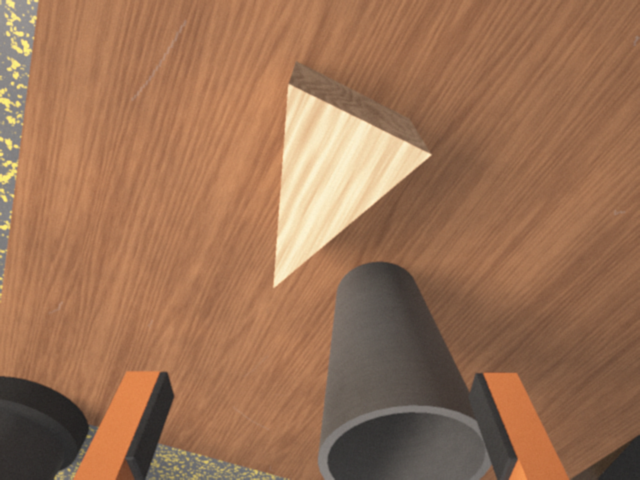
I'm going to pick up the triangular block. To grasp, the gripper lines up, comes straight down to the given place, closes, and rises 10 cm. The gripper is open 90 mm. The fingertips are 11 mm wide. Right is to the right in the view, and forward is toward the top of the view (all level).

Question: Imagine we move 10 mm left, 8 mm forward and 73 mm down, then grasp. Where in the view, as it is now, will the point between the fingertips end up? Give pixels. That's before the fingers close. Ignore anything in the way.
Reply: [297, 234]

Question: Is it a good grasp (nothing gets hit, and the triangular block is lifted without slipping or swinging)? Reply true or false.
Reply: true

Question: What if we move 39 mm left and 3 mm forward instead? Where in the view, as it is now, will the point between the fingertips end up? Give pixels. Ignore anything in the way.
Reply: [189, 376]

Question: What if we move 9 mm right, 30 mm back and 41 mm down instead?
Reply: [342, 350]
